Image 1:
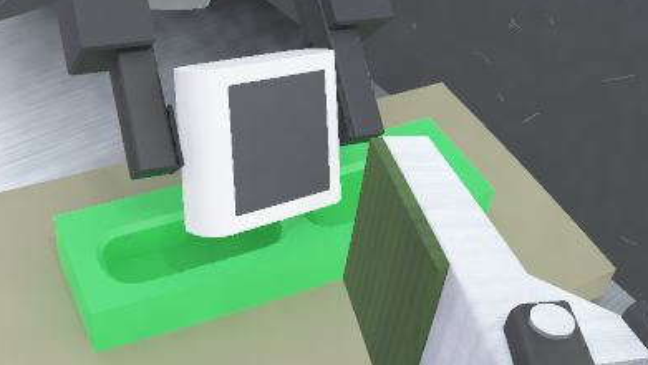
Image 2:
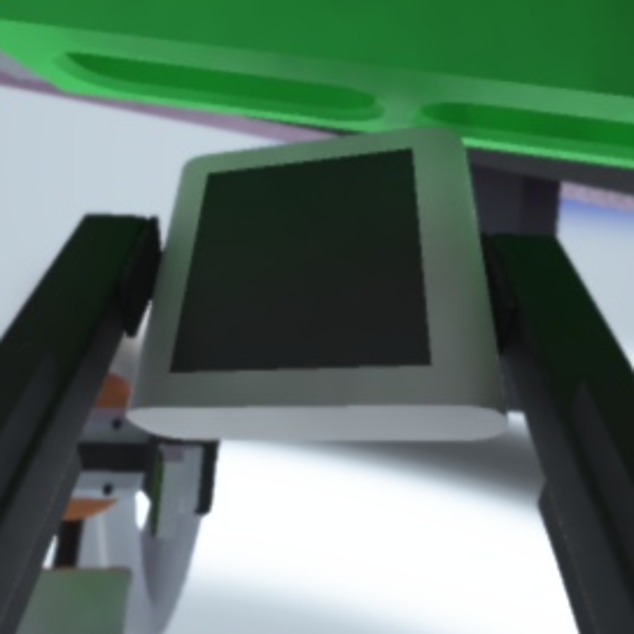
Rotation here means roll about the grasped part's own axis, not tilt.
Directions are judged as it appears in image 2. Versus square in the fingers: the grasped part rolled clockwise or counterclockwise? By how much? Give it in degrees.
counterclockwise, 15 deg
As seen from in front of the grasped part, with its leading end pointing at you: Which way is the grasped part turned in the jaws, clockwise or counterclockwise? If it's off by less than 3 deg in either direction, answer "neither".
clockwise
